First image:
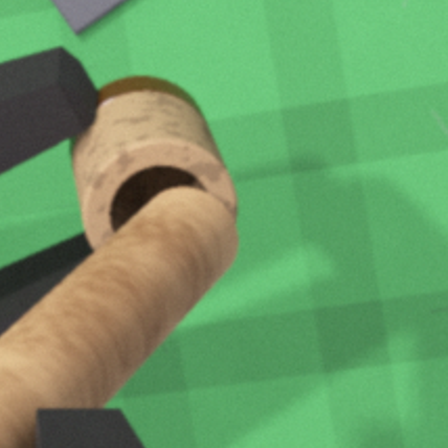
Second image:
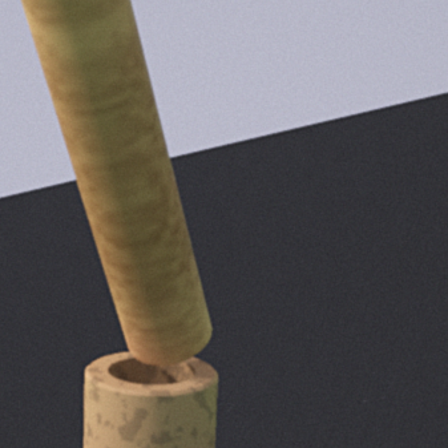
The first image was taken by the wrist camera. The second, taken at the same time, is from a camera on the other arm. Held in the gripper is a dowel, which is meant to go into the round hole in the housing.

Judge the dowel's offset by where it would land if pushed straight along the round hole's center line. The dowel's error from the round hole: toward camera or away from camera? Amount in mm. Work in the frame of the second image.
Away from camera, 2.2 mm.
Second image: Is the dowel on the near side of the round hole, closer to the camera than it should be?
No
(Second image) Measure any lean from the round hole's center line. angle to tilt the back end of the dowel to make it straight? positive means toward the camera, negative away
-23°
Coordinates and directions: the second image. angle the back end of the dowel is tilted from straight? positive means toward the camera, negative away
+23°
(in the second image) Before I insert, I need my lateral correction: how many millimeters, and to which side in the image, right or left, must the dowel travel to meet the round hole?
2.5 mm, left
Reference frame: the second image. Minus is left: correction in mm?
-2.5 mm
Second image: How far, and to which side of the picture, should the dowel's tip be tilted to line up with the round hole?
14° to the left
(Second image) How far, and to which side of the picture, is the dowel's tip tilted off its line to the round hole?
14° to the right
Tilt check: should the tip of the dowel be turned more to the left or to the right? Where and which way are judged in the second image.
left
